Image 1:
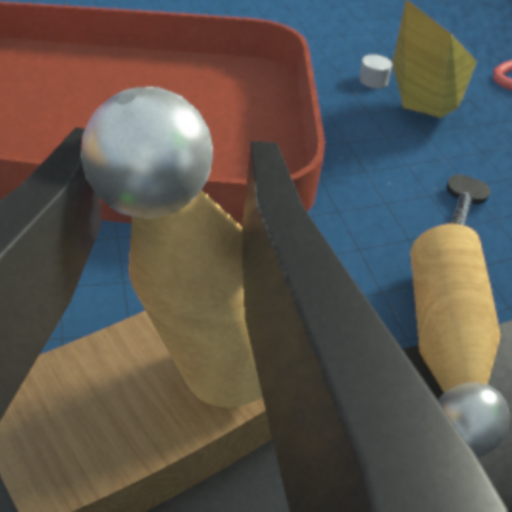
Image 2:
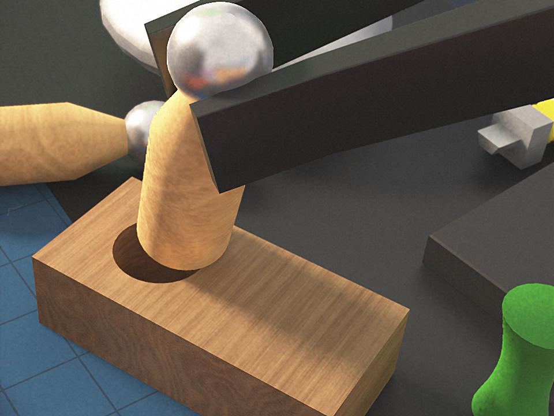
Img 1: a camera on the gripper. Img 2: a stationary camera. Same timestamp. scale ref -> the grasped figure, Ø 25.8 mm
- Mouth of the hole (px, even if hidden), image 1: (226, 349)
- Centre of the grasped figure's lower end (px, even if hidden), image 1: (234, 364)
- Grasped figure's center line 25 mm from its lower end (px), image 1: (210, 308)
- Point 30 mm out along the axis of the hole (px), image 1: (235, 279)
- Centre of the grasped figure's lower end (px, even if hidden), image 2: (183, 230)
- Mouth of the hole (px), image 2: (160, 249)
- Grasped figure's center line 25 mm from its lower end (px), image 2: (194, 178)
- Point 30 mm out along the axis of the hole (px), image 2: (161, 163)
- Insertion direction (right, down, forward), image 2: [-0.08, 0.76, 0.64]
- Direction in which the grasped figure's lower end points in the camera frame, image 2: [-0.19, 0.55, 0.81]
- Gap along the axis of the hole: 0.0037 m
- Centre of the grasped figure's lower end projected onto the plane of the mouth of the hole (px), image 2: (183, 240)
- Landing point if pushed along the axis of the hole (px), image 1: (233, 371)
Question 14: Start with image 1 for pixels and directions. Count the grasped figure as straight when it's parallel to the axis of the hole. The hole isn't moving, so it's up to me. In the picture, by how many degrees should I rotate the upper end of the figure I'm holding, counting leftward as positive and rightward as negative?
-17°
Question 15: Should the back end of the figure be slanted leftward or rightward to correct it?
It should be slanted rightward.
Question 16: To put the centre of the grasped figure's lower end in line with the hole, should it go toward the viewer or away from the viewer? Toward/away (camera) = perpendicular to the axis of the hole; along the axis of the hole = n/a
Away
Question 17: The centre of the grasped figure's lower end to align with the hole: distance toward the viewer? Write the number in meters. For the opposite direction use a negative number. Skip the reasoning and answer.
-0.0069
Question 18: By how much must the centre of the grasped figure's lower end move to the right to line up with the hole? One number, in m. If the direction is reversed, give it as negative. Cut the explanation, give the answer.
-0.0025
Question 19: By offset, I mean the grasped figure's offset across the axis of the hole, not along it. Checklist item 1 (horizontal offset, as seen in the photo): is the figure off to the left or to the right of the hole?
Right
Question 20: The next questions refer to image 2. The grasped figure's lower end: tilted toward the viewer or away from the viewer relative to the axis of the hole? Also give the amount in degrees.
16 degrees away
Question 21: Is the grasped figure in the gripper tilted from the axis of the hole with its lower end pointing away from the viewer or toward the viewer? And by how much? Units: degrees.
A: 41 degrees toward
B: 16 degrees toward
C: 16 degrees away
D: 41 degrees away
C
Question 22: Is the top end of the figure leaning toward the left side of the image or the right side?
Right side
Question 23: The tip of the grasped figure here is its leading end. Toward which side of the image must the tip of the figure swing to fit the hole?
Right
